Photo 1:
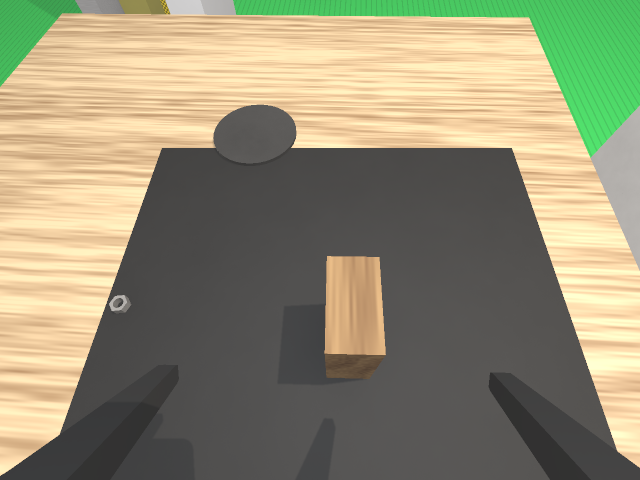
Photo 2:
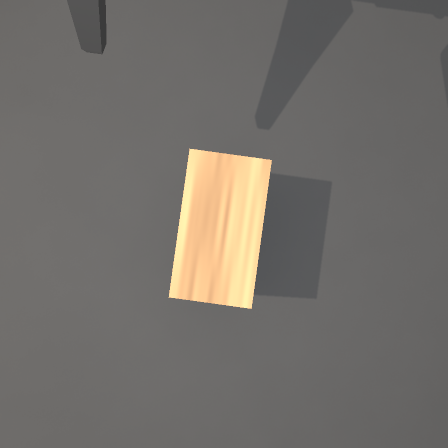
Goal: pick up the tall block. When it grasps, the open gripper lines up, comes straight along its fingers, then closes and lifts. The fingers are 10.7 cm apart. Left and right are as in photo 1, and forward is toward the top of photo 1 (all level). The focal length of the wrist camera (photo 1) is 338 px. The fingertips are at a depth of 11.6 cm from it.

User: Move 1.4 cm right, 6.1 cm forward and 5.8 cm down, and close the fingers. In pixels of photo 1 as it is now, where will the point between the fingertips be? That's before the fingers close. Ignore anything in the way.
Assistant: (352, 279)

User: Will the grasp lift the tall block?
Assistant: Yes.
